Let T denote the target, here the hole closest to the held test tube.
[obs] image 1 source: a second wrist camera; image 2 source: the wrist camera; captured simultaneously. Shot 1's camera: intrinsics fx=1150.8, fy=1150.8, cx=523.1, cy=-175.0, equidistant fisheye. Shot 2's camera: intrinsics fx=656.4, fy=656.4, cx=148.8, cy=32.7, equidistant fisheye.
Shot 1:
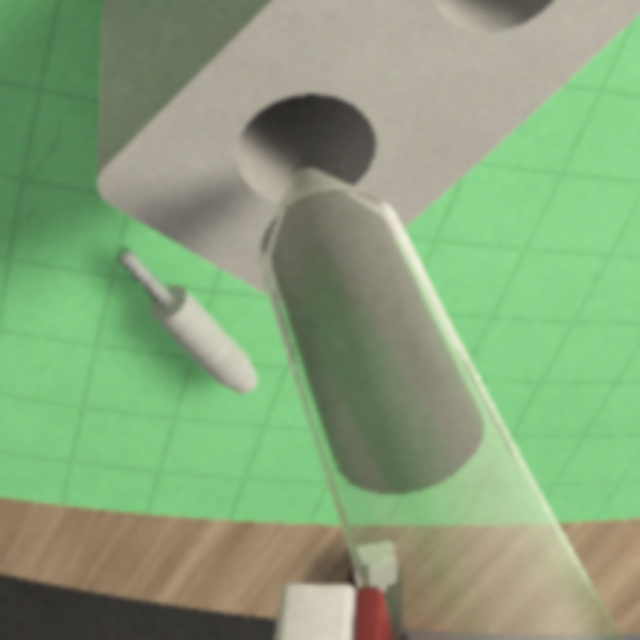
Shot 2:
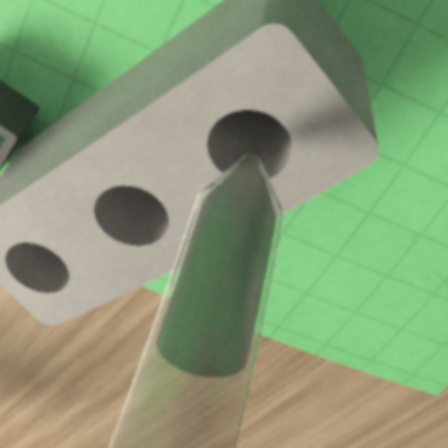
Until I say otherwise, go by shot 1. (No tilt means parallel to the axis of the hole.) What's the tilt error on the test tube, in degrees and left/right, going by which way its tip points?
4° left
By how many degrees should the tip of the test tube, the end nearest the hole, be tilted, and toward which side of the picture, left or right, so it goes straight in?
4° to the right
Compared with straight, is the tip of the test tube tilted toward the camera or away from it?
The tip is tilted 7° away from the camera.
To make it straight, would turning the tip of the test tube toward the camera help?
Yes
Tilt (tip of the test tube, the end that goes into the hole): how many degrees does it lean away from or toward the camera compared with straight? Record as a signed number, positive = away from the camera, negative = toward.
7°
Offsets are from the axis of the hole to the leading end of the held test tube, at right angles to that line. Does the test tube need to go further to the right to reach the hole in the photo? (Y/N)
Y
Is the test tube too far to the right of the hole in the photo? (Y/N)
N
